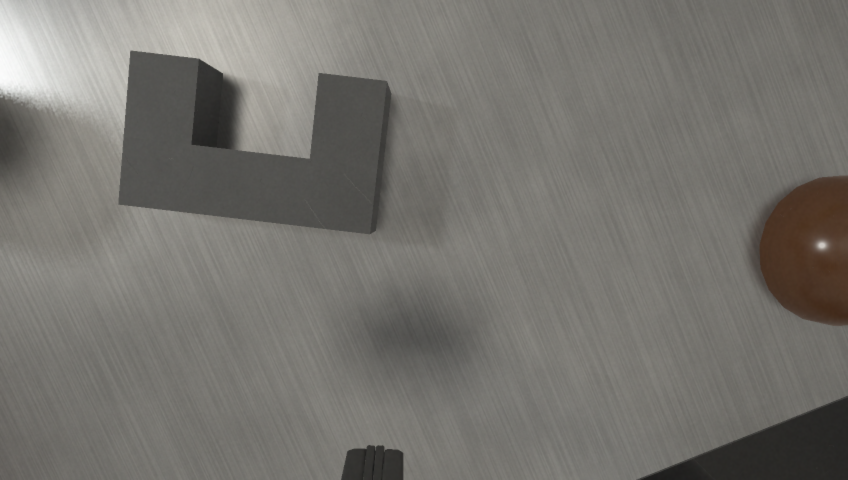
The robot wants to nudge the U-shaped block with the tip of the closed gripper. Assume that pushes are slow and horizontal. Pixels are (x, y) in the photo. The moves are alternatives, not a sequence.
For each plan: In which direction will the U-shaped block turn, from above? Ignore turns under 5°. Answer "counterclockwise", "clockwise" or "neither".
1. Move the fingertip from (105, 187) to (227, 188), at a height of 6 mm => counterclockwise
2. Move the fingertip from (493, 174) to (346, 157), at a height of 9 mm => neither
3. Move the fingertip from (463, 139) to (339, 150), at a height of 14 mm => neither
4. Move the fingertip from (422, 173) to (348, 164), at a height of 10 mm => neither
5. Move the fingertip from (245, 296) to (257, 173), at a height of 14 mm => neither
